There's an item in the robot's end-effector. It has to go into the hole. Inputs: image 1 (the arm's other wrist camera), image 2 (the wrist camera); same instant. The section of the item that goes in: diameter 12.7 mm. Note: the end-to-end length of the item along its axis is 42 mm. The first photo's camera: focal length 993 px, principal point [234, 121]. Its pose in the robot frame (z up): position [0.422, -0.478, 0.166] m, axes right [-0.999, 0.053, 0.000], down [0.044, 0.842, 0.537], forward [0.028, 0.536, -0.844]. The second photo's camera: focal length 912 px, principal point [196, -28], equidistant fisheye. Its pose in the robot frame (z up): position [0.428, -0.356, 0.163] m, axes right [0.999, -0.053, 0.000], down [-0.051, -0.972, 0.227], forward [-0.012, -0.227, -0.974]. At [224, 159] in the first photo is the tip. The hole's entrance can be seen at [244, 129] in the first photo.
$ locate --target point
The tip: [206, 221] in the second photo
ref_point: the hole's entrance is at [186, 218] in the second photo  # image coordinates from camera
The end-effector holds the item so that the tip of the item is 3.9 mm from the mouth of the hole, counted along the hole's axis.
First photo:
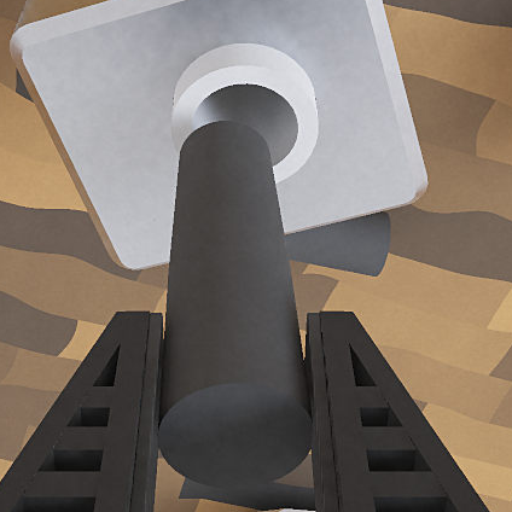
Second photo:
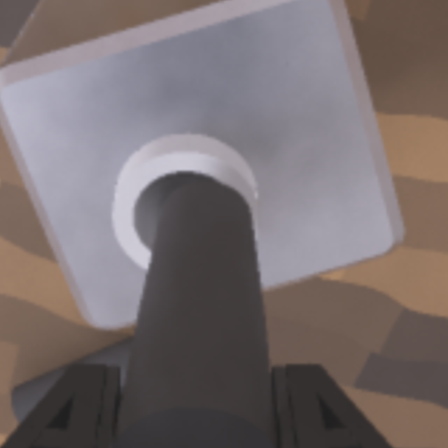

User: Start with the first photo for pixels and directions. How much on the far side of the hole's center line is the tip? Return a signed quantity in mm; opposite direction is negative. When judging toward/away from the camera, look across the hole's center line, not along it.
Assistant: 1.7
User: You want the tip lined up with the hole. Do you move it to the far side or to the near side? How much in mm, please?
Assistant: 1.7 mm to the near side
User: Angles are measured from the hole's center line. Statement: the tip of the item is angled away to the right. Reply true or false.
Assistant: false
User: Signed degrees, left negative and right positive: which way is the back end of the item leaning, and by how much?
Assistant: +2°
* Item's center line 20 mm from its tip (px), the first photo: [229, 267]
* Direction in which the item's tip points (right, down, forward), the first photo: [-0.03, -0.54, 0.84]
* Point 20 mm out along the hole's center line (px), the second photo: [184, 308]
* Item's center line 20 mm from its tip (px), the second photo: [201, 316]
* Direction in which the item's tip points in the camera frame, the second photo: [0.03, -0.23, 0.97]
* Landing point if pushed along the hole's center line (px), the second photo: [205, 206]
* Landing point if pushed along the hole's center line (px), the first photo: [225, 141]
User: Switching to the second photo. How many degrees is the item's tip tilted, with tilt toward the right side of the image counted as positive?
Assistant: 2°
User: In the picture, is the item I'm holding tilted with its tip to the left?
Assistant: No
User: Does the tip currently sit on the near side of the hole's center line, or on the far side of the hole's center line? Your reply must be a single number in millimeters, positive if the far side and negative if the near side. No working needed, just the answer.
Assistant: -1.7
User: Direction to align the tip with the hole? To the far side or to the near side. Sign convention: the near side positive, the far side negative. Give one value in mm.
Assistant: -1.7
